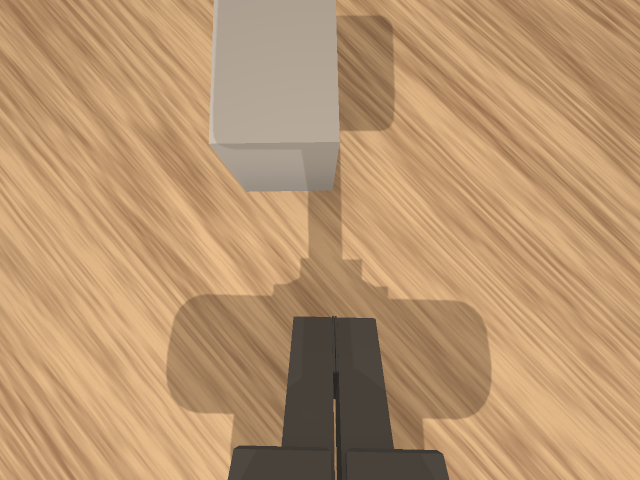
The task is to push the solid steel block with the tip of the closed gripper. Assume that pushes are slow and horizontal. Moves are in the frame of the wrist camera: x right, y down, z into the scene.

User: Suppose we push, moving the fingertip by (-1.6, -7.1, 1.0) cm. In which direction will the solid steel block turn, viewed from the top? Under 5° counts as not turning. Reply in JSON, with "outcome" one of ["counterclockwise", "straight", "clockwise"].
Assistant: {"outcome": "straight"}

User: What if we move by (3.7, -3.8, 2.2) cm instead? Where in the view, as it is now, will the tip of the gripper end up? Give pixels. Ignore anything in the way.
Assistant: (416, 226)

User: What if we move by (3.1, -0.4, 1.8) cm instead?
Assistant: (405, 308)

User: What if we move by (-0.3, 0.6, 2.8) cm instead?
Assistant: (324, 325)

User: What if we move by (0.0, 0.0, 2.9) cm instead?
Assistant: (330, 312)

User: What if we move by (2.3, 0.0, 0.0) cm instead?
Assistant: (398, 331)
